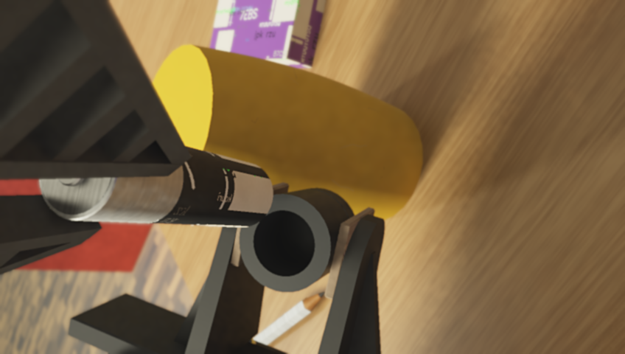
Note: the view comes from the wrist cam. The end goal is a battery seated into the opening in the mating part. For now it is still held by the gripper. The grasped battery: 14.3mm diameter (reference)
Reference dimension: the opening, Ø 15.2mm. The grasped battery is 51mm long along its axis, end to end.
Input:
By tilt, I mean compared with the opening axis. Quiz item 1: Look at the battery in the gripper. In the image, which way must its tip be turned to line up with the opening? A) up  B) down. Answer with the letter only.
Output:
A
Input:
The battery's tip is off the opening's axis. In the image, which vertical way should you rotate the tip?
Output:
Up
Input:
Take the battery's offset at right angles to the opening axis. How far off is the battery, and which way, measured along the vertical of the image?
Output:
12.8 mm toward the top
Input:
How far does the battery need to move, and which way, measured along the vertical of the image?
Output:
12.8 mm toward the bottom
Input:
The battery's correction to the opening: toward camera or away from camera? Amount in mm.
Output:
Toward camera, 3.8 mm.
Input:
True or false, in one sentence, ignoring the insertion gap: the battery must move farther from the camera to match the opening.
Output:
False, it must not move farther from the camera.
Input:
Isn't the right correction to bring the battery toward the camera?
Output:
Yes
